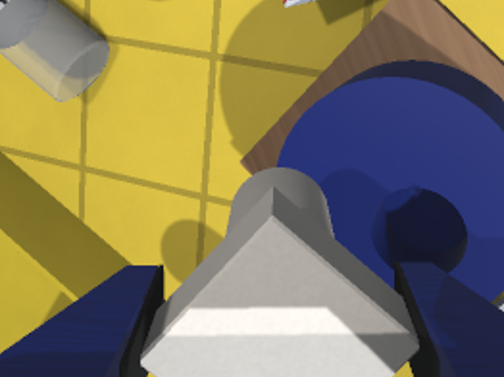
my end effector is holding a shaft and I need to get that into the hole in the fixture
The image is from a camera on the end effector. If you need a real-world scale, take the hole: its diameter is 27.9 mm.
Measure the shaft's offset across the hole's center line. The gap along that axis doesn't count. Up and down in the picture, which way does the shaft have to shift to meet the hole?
Down
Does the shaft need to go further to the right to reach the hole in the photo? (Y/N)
Y
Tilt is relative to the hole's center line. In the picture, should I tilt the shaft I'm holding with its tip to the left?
No
